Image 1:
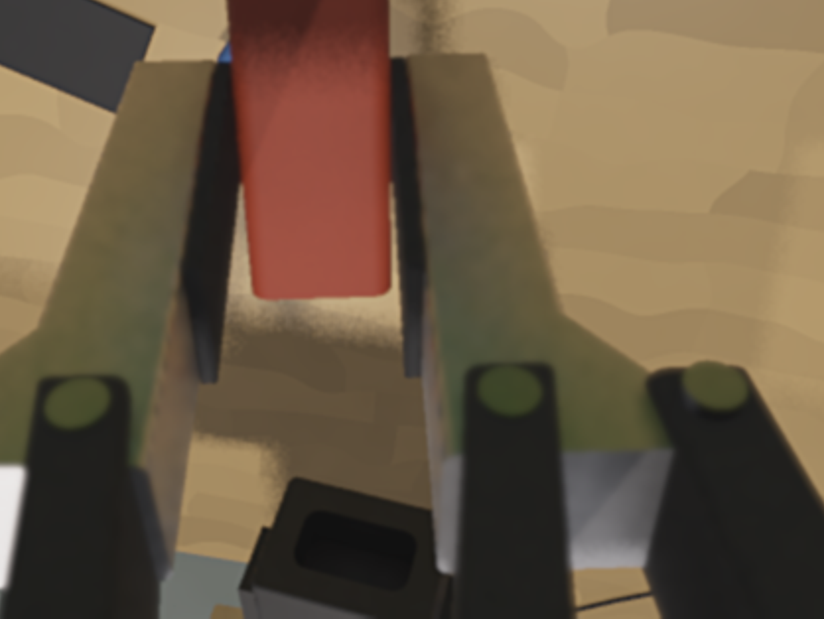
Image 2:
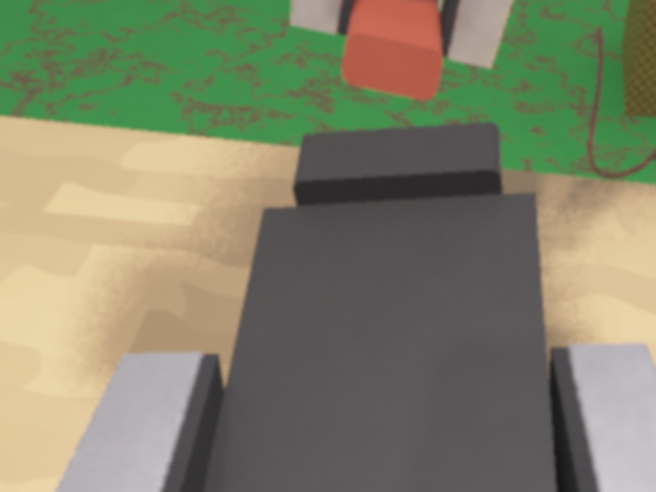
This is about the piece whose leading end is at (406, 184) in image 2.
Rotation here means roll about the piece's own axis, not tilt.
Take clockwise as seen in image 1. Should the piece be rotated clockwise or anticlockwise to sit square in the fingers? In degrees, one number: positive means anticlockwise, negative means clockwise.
4

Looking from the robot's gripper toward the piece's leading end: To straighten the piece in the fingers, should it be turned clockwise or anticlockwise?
clockwise

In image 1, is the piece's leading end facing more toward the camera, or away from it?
toward

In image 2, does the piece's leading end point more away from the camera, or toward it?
away

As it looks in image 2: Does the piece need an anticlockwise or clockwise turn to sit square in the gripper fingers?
clockwise
